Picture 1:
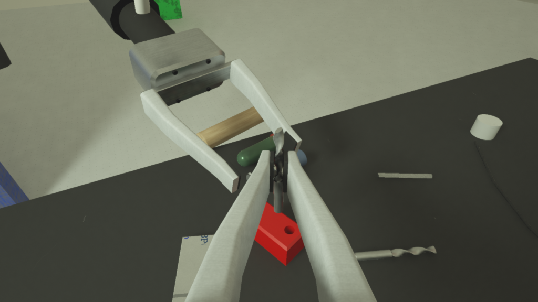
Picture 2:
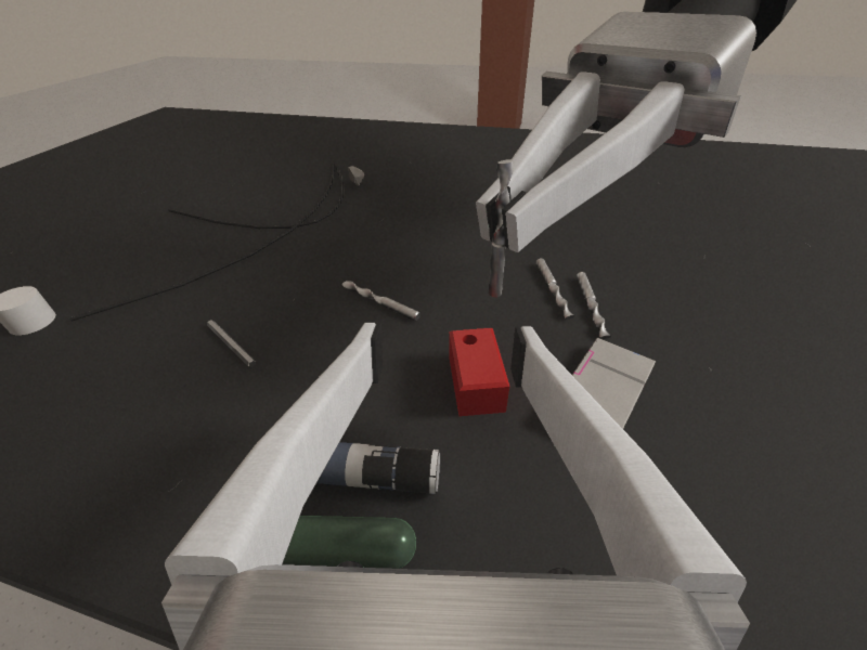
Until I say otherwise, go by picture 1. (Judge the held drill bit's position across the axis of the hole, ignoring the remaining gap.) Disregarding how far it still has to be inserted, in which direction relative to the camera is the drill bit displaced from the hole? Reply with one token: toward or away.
toward
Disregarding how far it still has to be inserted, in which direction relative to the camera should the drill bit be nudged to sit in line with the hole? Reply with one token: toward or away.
away
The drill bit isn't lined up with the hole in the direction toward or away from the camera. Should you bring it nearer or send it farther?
Farther
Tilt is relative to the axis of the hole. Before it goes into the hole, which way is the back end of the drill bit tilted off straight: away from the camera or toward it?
The back end is tilted 2° away from the camera.
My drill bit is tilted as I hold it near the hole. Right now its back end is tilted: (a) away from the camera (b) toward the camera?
a
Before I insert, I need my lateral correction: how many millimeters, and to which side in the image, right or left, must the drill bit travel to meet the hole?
9 mm, right
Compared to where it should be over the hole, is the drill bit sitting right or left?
left
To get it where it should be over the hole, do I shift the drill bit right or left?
right
